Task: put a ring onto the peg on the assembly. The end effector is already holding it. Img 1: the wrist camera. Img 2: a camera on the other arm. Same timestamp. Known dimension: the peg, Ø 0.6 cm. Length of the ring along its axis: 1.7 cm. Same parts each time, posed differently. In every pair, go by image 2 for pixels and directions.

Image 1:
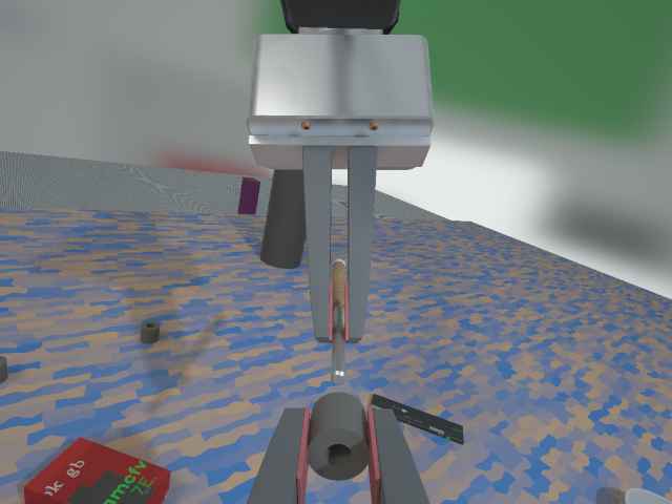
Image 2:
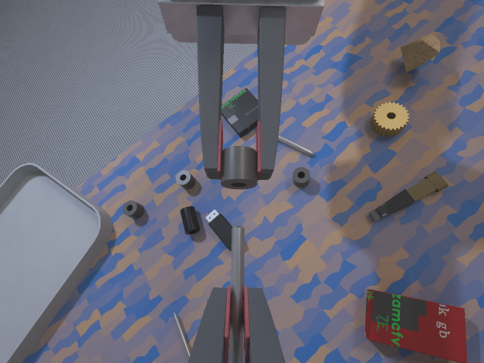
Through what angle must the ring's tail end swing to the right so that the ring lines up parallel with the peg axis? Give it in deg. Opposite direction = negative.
0

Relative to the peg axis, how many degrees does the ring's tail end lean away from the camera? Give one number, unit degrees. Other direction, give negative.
0

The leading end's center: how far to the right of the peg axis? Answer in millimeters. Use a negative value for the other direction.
0.0

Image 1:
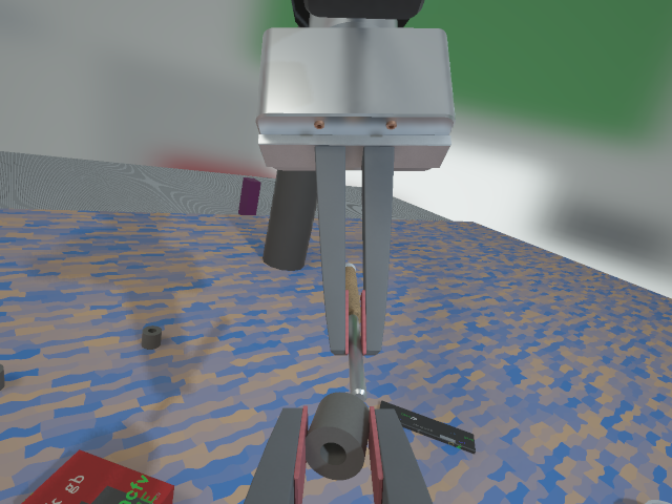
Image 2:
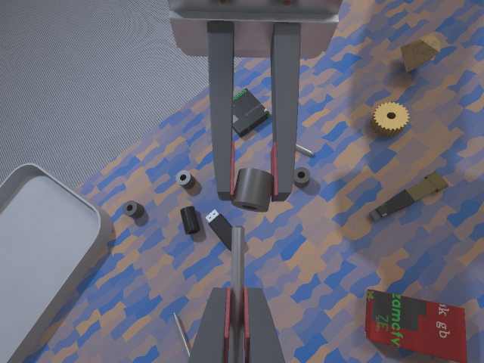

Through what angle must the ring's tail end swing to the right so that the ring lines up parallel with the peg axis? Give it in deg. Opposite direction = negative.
-11

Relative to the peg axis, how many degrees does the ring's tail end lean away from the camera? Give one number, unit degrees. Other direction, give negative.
0

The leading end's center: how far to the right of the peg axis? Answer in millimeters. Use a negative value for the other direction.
5.3

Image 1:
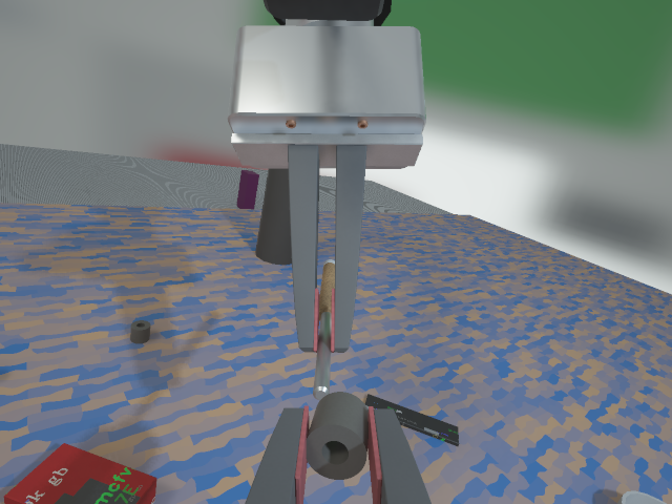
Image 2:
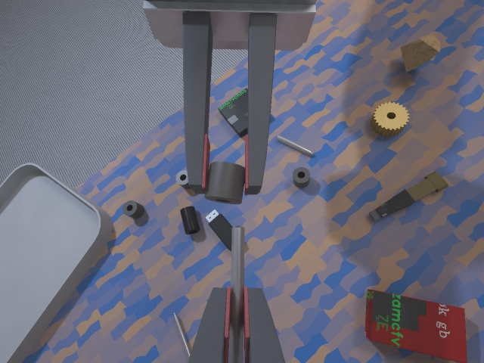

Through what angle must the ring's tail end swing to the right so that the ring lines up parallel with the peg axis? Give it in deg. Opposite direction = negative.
-7

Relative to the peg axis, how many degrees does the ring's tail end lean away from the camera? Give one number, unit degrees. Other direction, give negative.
-5

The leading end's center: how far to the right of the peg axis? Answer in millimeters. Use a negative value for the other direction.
-7.6

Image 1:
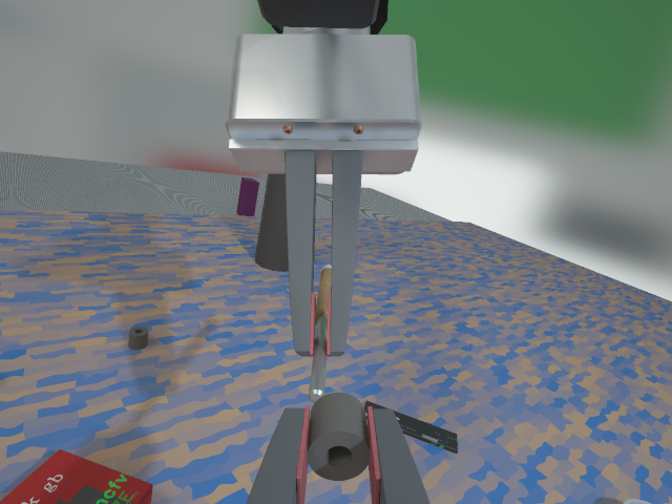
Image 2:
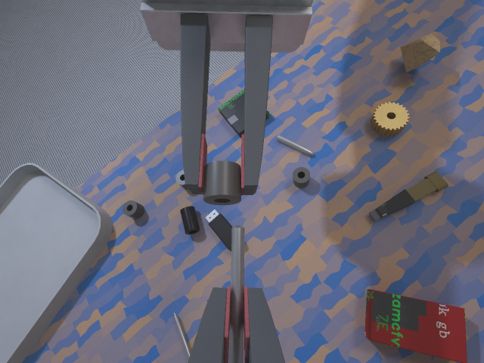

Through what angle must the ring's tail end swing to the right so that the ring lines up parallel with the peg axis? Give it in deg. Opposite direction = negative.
1

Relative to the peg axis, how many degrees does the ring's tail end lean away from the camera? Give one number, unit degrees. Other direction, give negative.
3

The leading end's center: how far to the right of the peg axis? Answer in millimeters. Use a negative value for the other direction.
-7.9

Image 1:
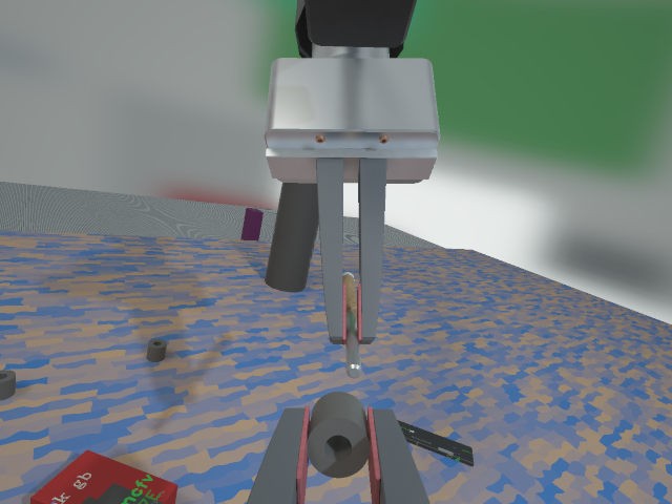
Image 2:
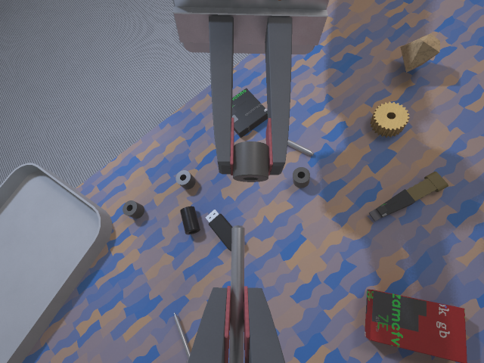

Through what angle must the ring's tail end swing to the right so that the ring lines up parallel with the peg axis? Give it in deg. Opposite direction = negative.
0

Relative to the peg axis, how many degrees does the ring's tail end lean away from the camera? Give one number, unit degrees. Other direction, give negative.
-6

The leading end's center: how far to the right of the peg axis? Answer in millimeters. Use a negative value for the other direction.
5.9

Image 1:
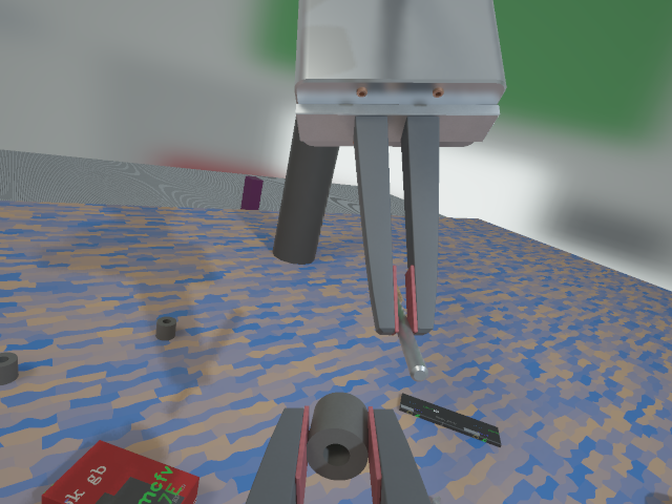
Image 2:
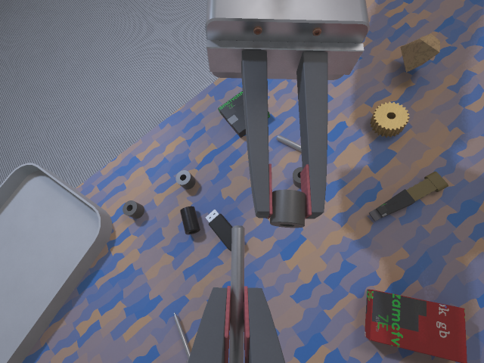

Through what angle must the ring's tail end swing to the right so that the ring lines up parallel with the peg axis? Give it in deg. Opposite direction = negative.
-5

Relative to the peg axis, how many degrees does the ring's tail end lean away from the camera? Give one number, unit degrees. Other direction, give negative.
0

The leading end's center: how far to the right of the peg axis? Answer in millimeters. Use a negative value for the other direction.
24.3
